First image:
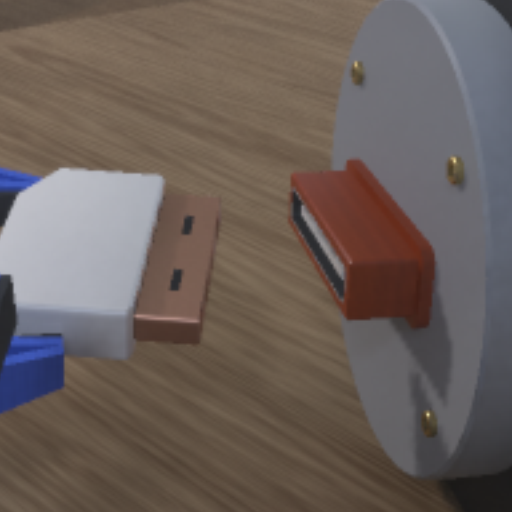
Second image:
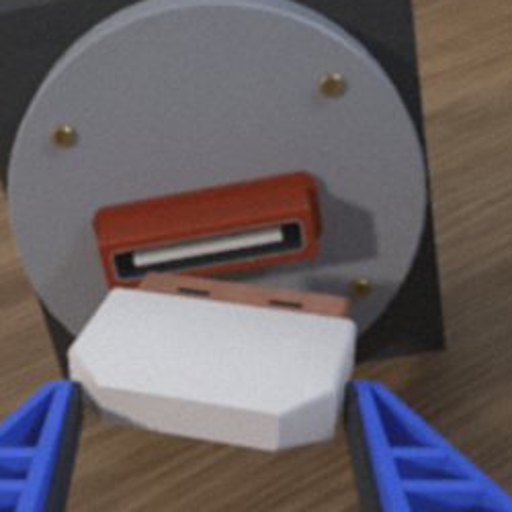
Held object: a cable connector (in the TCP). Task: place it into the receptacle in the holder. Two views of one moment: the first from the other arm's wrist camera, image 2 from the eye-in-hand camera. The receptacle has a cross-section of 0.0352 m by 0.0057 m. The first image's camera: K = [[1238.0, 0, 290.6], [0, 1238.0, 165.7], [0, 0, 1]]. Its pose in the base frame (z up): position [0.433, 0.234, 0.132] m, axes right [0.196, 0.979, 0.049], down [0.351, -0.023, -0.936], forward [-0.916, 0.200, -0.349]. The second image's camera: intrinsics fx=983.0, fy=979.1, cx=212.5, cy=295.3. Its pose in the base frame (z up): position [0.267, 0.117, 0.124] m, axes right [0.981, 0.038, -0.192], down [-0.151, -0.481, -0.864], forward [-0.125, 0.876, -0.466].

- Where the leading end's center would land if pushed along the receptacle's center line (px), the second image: [242, 247]
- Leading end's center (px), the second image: [245, 297]
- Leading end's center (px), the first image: [211, 266]
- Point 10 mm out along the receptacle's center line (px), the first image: [258, 244]

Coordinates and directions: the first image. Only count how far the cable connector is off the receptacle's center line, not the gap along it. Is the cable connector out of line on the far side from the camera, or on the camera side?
On the camera side, 6 mm.
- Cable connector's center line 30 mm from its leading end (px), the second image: [195, 400]

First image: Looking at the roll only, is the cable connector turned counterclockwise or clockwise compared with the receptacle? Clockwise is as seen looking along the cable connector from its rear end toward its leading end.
Clockwise
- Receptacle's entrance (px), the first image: [316, 241]
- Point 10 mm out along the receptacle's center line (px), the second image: [207, 275]
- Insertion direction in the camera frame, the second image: [0.00, -0.48, 0.88]
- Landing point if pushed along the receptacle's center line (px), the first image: [325, 260]
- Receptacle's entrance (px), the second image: [207, 251]

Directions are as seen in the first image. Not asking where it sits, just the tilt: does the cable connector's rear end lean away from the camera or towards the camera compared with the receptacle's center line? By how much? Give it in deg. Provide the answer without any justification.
Away, 13.7°

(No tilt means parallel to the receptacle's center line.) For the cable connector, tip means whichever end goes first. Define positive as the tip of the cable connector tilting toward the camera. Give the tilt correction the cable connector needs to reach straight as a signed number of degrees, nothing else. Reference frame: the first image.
-13.7
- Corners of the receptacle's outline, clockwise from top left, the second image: [111, 253], [299, 220], [304, 248], [118, 280]
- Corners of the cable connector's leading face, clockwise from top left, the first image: [222, 195], [221, 220], [199, 347], [200, 320]
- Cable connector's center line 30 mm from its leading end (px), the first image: [27, 252]

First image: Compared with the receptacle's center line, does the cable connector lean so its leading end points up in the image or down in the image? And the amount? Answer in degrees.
Down, 7.4°

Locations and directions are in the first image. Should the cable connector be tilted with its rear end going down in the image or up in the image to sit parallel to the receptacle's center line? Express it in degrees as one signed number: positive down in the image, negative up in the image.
7.4
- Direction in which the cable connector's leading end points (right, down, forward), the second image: [0.27, -0.49, 0.83]
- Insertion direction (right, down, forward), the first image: [0.97, -0.04, 0.24]
